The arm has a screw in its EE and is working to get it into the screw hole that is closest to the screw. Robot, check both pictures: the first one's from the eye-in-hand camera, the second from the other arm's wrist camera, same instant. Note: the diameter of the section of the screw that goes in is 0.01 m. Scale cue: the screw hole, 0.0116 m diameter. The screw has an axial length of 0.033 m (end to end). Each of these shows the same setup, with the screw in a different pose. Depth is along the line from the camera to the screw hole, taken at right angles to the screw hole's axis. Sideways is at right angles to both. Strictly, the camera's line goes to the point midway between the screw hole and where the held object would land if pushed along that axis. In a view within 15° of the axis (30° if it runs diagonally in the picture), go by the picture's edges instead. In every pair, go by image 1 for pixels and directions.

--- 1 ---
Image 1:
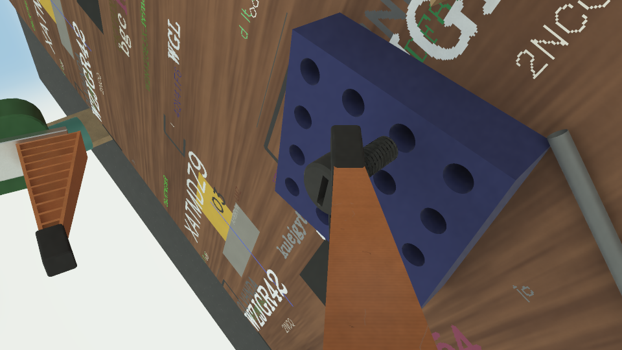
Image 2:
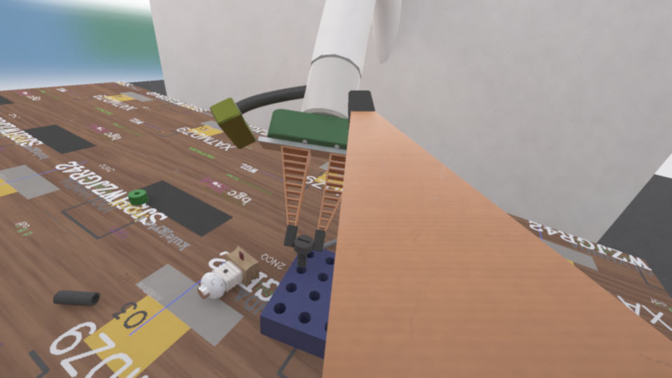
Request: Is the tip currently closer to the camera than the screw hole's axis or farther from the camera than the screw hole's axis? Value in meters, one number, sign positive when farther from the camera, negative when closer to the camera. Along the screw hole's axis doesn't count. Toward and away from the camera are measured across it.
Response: 0.000

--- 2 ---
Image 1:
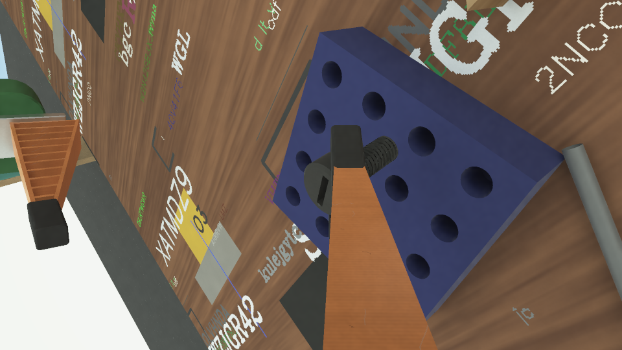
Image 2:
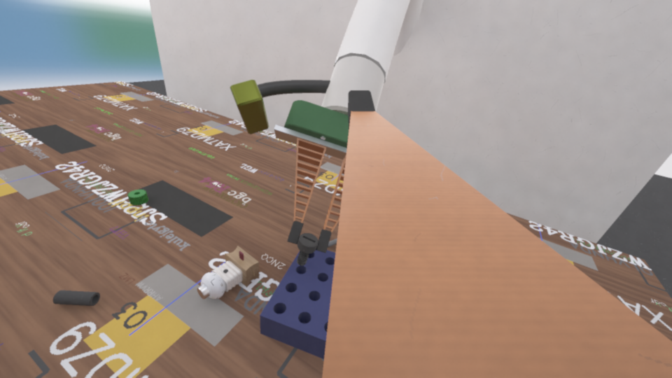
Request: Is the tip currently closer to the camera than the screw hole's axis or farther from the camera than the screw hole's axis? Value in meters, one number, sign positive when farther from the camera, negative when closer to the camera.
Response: 0.003

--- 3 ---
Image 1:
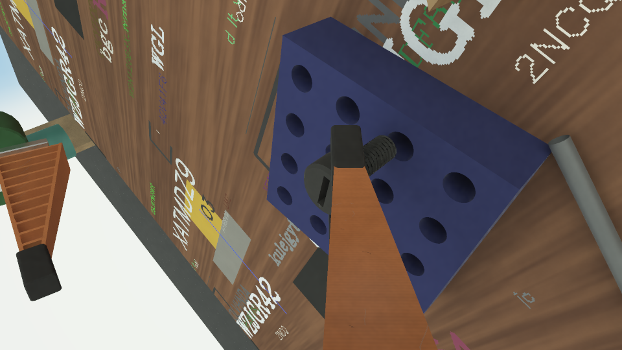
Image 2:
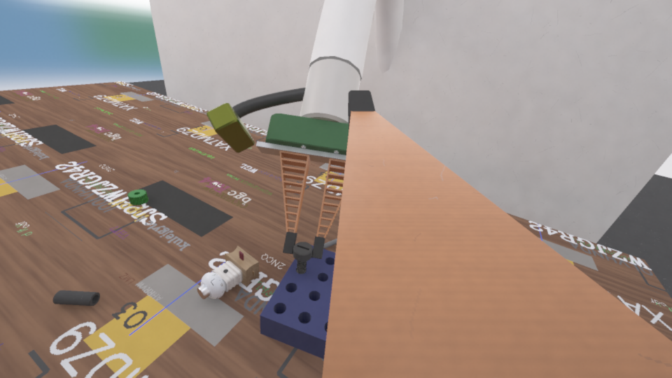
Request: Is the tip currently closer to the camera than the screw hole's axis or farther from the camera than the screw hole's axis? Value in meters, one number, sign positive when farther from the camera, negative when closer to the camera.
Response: 0.003

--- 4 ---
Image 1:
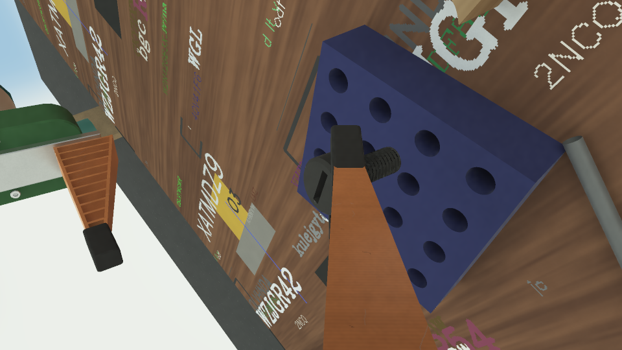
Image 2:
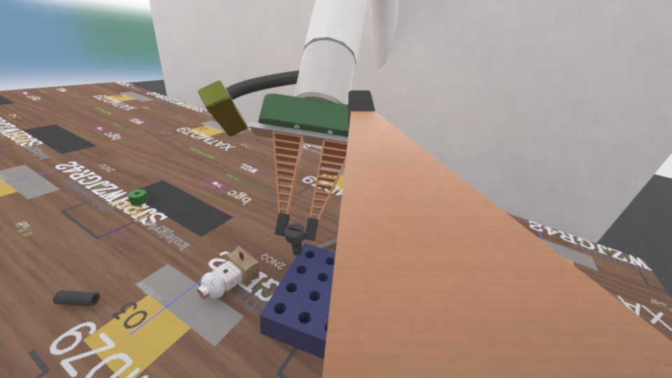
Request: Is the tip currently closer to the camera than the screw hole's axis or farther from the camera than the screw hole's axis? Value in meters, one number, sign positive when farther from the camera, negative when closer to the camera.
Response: -0.004
